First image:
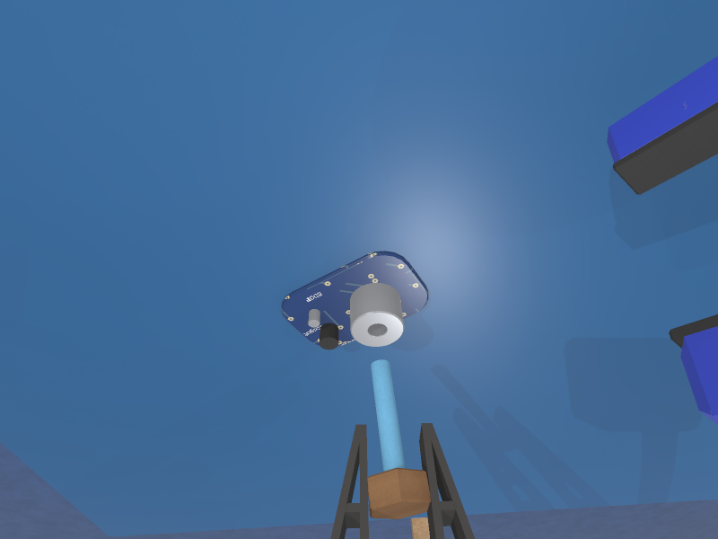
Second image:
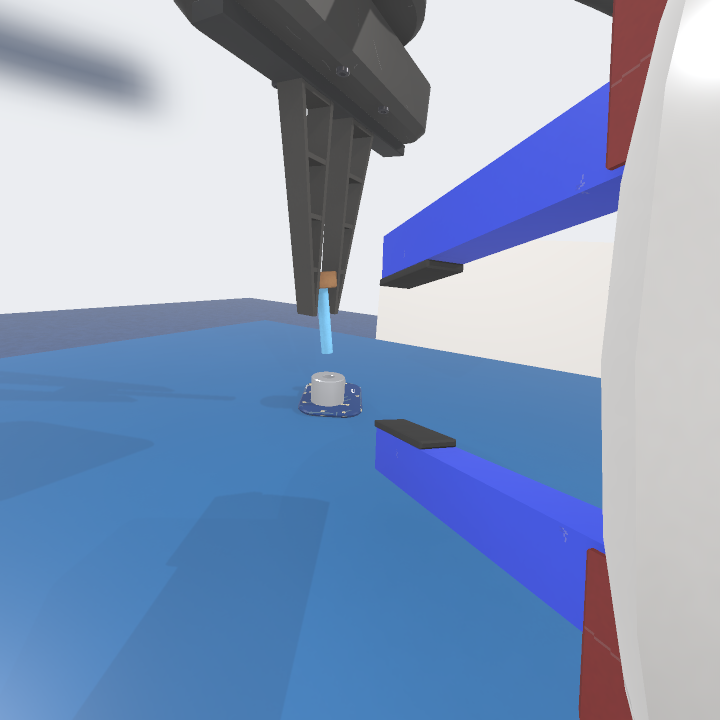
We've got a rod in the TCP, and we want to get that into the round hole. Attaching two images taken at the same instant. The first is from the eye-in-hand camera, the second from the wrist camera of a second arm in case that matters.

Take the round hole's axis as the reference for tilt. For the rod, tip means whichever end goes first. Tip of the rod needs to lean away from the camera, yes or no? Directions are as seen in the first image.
Yes
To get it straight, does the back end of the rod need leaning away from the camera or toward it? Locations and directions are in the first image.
Toward the camera
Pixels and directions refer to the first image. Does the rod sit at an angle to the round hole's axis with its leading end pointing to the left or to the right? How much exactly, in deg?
left, 2.8 deg
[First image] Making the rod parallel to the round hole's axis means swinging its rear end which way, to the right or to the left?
left
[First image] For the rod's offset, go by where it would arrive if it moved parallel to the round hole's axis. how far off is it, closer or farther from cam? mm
farther, 1 mm
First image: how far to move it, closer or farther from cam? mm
closer, 1 mm
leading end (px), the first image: [380, 364]
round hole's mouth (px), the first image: [377, 330]
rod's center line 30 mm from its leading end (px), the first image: [394, 468]
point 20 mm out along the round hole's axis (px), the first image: [381, 383]
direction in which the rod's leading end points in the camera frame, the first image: [-0.10, -0.73, 0.67]
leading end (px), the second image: [327, 352]
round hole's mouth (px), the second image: [328, 376]
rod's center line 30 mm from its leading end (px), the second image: [322, 292]
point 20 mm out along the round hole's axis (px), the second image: [330, 338]
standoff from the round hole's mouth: 12 mm
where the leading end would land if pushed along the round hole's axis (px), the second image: [326, 375]
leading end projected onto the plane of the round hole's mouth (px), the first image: [377, 333]
